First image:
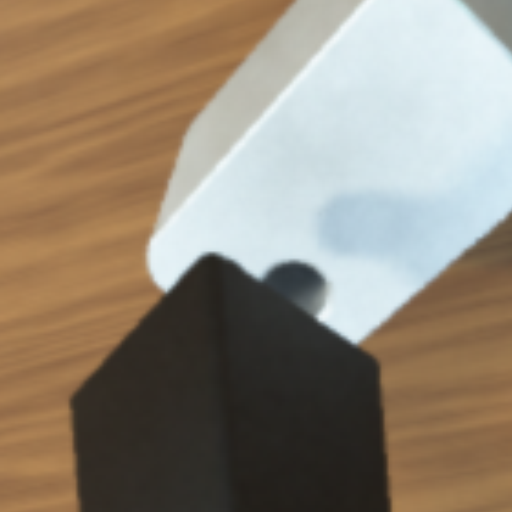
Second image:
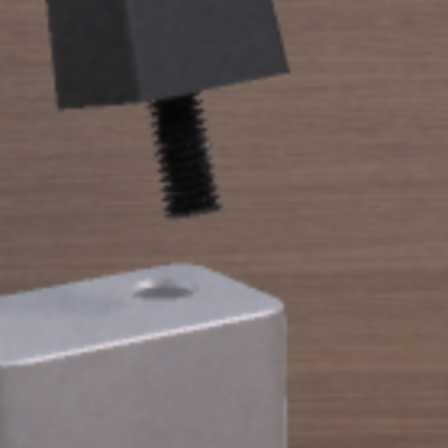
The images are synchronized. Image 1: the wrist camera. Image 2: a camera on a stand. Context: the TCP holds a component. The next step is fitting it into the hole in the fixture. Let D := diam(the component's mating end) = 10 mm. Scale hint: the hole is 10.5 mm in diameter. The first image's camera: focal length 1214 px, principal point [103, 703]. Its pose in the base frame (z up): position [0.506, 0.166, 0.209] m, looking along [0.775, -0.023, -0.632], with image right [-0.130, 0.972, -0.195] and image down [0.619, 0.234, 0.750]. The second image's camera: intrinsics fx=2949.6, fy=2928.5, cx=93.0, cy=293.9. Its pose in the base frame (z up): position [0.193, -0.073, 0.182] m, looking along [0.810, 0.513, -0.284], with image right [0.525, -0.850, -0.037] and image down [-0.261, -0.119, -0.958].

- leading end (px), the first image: [214, 285]
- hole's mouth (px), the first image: [293, 297]
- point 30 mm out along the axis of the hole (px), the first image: [272, 414]
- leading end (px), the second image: [193, 213]
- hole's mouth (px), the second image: [162, 289]
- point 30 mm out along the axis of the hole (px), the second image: [157, 119]
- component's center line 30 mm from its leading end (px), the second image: [162, 34]
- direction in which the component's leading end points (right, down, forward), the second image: [0.17, 0.98, 0.11]
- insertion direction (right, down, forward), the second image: [0.04, 0.96, 0.28]
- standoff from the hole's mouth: 17 mm
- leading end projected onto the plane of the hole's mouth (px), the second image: [196, 312]
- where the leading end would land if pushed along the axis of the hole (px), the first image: [230, 223]
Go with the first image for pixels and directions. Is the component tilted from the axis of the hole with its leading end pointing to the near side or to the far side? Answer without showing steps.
near side
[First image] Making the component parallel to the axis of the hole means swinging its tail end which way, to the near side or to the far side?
near side
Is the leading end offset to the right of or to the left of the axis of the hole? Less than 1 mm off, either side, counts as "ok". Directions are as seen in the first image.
left
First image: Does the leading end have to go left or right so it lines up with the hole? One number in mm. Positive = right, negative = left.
12
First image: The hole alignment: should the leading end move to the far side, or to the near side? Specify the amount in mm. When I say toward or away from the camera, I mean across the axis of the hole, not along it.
far side, 10 mm
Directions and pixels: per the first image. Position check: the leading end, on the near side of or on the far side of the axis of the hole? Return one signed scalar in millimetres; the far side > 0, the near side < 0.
-10
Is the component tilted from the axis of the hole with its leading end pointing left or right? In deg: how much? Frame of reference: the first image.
left, 12 degrees
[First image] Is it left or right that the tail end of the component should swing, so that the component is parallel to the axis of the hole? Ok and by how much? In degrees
left, 12 degrees
